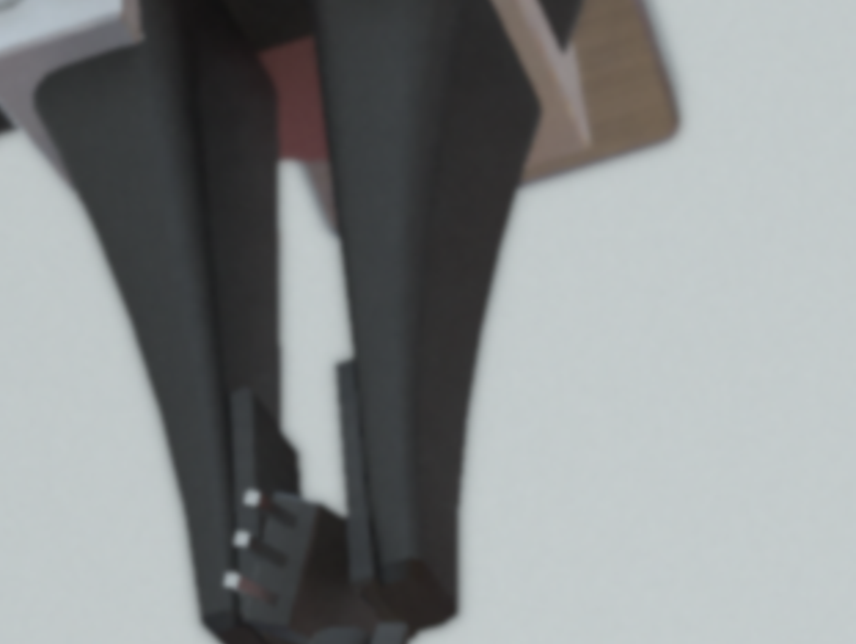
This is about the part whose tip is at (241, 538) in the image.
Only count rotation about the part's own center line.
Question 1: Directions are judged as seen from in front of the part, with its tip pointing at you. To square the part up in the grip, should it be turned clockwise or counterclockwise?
Counterclockwise

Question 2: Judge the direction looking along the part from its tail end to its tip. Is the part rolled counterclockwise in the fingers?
Yes

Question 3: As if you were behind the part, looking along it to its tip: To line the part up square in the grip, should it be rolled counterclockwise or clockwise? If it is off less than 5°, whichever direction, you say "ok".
Clockwise
